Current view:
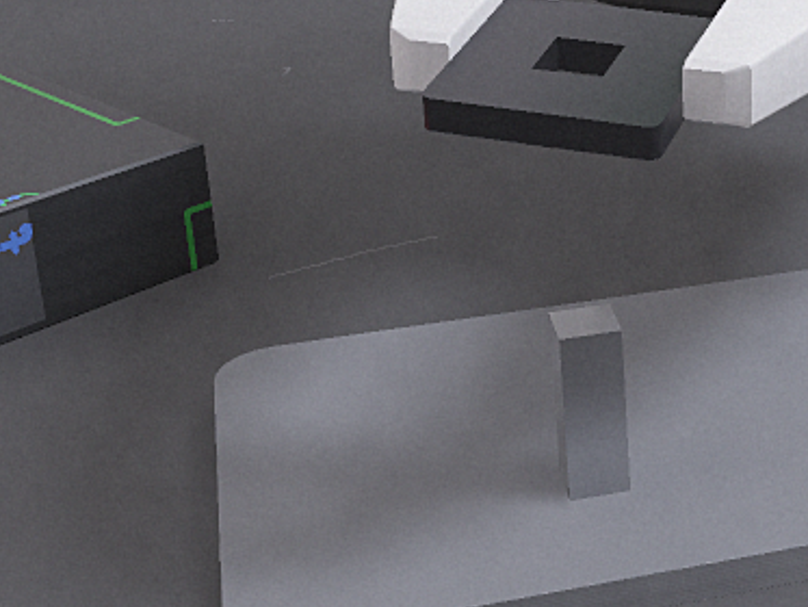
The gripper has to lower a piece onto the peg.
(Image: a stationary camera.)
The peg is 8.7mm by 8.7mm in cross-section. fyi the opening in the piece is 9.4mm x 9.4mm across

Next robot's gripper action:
Swing the piece's tail end 8 degrees away from the camera, pivoting on its leading end. Roll it 30 degrees counterclockwise, as seen from its tail end. Move the piece 1.3 mm left and 9.4 mm away from the camera. Then push it straight on.
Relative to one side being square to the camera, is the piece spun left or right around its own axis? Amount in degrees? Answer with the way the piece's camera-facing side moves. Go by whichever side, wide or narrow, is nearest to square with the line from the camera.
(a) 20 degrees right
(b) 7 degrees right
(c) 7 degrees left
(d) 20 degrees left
d
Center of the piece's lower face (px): (580,90)
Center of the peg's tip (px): (584,321)
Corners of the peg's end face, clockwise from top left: (548,312), (609,303), (621,330), (559,339)
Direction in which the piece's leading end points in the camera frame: [-0.04, 0.88, 0.47]
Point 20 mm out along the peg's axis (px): (576,189)
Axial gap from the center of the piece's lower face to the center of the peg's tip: 37.7 mm
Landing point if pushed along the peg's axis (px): (596,351)
